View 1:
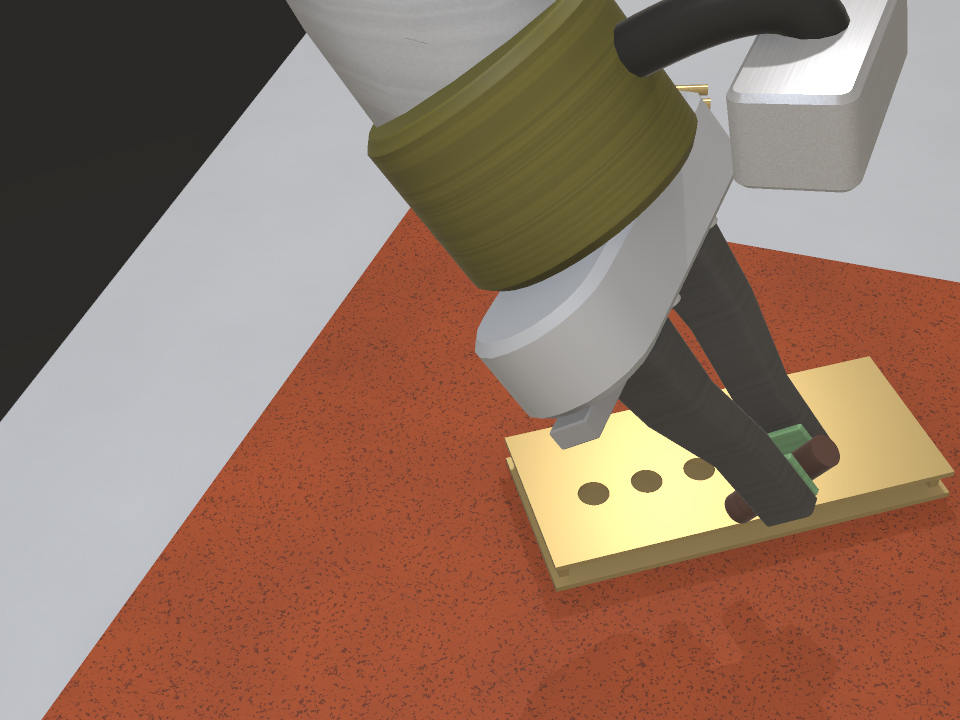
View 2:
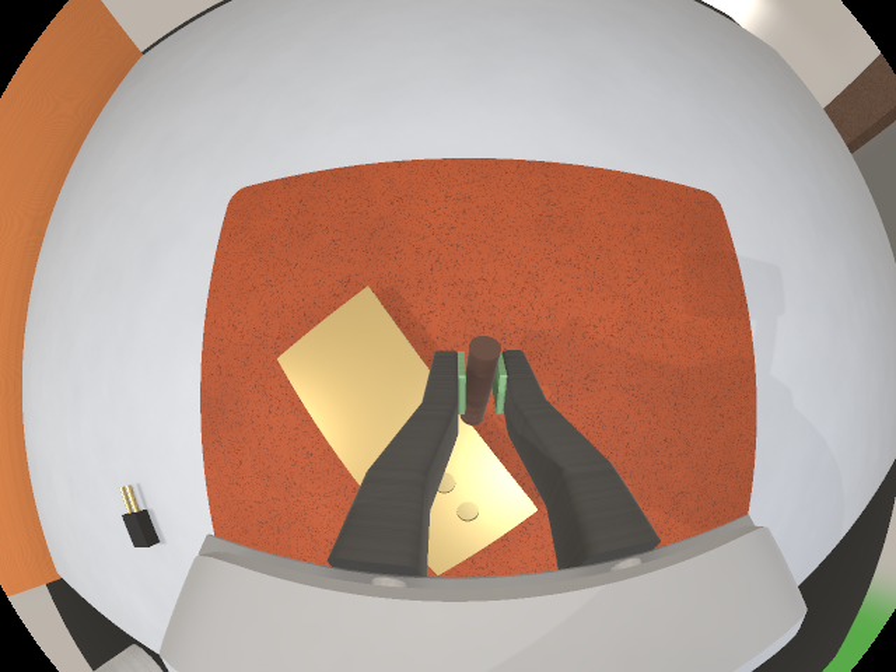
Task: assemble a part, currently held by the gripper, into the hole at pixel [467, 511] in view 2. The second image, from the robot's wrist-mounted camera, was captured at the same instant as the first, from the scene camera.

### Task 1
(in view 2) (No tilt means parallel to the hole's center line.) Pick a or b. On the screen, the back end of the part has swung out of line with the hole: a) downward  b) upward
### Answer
b
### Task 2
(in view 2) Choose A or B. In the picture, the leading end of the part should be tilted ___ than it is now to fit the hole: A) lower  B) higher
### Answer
B
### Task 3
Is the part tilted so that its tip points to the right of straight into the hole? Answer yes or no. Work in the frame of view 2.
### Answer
no
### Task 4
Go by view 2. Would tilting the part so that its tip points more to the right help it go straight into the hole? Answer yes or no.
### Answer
yes
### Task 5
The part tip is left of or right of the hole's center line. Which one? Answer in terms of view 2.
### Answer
right
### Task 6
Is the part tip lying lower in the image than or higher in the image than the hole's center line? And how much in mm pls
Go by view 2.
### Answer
higher, 44.5 mm
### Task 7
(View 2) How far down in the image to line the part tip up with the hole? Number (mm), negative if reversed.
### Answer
+44.5
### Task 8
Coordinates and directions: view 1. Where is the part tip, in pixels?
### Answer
[738, 508]
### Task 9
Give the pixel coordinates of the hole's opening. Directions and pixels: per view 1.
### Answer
[593, 493]
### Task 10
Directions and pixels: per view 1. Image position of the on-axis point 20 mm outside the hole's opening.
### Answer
[593, 447]
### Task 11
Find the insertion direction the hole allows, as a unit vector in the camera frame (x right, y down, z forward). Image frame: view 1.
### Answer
[0.05, 0.75, 0.66]
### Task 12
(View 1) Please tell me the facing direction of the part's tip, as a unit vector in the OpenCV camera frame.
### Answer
[-0.45, 0.47, 0.76]
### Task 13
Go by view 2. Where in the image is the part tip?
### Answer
[472, 414]
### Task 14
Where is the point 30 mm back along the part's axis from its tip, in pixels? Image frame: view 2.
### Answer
[481, 368]
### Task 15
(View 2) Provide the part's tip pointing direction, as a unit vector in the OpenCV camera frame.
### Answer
[-0.05, 0.67, 0.74]
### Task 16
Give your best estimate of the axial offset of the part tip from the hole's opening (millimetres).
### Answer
10.6 mm
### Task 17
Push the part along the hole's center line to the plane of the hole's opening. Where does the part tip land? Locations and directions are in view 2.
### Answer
[470, 412]
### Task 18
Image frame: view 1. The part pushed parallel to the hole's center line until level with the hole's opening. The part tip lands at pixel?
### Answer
[735, 532]
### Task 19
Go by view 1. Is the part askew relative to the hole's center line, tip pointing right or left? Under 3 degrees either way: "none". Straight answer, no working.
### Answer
left
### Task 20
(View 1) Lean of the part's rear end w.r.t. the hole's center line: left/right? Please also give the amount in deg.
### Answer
right, 32 degrees
